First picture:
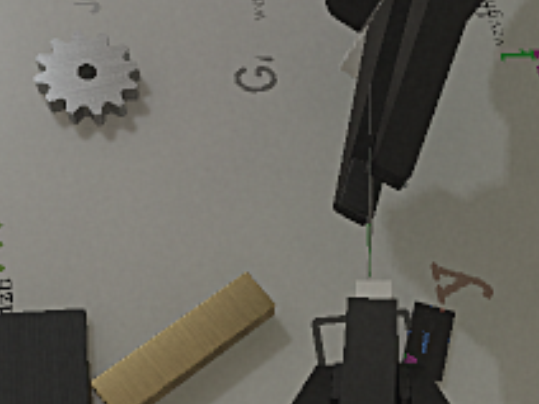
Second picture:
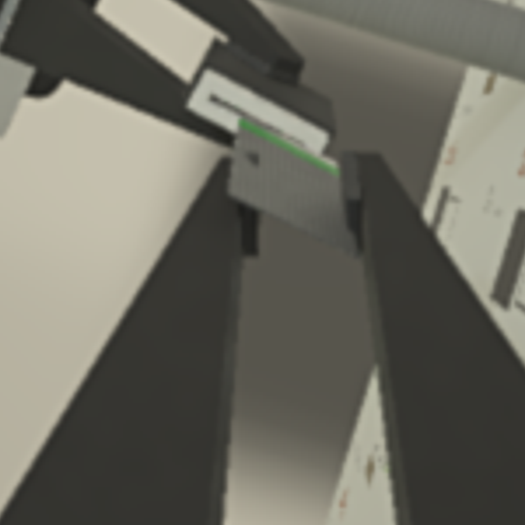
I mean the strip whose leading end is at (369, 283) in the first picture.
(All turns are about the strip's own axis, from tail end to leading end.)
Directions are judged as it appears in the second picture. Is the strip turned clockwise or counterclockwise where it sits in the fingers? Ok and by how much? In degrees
30 degrees clockwise
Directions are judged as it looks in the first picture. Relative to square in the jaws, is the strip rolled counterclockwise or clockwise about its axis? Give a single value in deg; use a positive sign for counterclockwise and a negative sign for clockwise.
30
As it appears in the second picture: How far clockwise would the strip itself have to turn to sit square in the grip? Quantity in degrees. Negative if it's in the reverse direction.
-30
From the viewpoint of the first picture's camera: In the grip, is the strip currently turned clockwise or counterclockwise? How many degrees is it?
30 degrees counterclockwise
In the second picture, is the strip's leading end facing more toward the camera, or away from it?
away
